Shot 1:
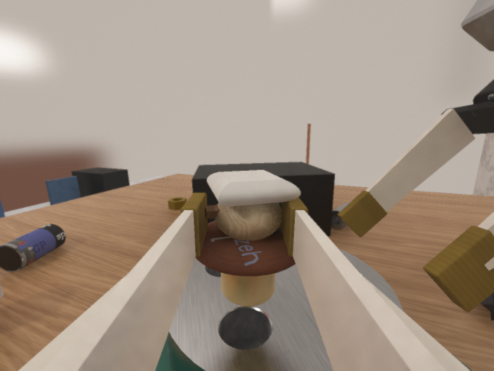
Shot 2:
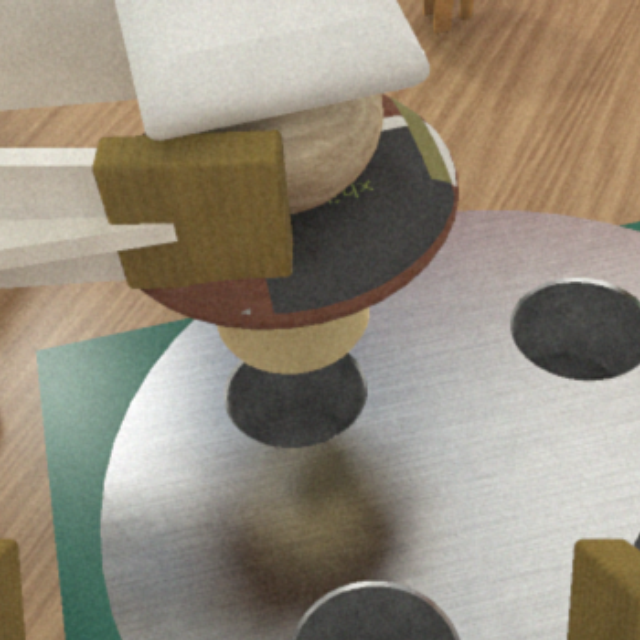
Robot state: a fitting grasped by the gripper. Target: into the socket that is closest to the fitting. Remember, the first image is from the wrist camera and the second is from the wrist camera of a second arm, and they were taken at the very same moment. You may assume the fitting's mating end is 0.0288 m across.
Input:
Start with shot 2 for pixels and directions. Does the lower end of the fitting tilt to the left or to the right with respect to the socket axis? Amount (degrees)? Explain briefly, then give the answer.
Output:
Lower end at [293, 318]
50 mm back along its center line: [265, 70]
If it were straight, that would be at [268, 67]
The difference has a component of 2.9 px to the left
At about 6.95 px/mm, that's 2.9 / 6.95 = 0.4 mm
Its upper end leans asin(0.4 / 50) = 0° that way
Answer: 0°
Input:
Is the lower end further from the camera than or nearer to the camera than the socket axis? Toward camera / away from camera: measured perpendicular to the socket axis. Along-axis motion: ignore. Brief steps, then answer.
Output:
Shot 2: lower end at [293, 318], socket at [295, 390]
Shot 1: lower end at [248, 288], socket at [245, 325]
Let g be the gap along the axis, d the offset away from shot 2's camera, and s the offset to the right in shot 2
s ≈ 1.1 mm
In shot 2 it looks 13.4 mm out along the axis: 0.66 g + 0.75 d = 13.4
In shot 1 it looks 1.9 mm across the axis (right is positive): -0.99 d - 0.11 s = 1.9
Solving: g = 22.6 mm, d = -2.0 mm
Answer: Nearer
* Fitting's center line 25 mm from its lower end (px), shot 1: [248, 246]
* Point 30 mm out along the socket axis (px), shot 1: [244, 278]
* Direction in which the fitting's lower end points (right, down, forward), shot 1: [0.00, 0.97, 0.25]
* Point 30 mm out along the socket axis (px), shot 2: [283, 282]
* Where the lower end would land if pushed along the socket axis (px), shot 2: [301, 397]
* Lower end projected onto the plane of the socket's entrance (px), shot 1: [248, 323]
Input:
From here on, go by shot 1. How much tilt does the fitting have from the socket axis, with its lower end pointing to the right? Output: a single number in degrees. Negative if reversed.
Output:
-1
